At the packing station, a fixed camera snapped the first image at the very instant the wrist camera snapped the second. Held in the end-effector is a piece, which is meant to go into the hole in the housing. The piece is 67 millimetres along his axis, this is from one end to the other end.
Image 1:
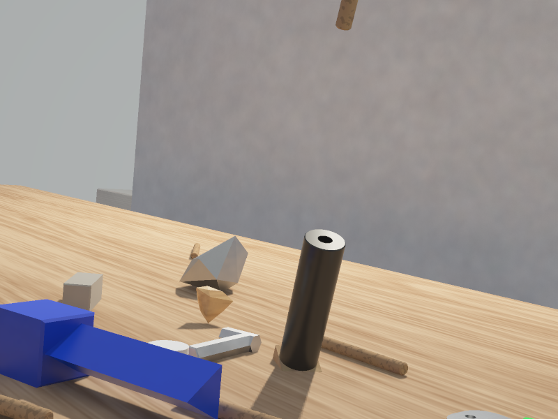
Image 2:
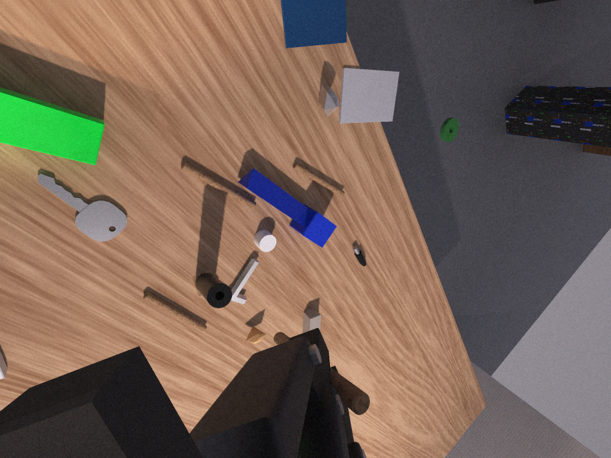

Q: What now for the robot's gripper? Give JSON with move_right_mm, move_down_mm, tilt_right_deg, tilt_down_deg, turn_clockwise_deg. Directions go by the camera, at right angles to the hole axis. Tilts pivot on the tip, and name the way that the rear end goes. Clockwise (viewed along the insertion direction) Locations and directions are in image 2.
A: {"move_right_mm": -10.6, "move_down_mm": -4.8, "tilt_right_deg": 2, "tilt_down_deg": 3, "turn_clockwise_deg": 0}
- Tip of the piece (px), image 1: [342, 28]
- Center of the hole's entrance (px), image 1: [325, 239]
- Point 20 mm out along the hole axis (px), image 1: [335, 195]
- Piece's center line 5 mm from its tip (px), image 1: [346, 14]
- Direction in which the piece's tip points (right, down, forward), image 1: [-0.20, 0.85, 0.50]
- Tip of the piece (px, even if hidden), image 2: [279, 337]
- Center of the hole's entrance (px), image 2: [219, 295]
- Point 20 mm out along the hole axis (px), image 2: [226, 301]
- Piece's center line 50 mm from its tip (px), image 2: [331, 379]
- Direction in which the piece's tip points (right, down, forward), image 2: [-0.41, 0.05, 0.91]
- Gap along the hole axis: 83.8 mm
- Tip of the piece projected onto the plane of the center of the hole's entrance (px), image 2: [235, 301]
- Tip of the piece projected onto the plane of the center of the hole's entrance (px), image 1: [301, 228]
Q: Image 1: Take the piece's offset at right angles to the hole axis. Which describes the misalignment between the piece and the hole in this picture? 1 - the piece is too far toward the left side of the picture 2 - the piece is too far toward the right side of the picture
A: 1
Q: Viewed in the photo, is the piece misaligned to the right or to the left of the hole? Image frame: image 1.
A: Left
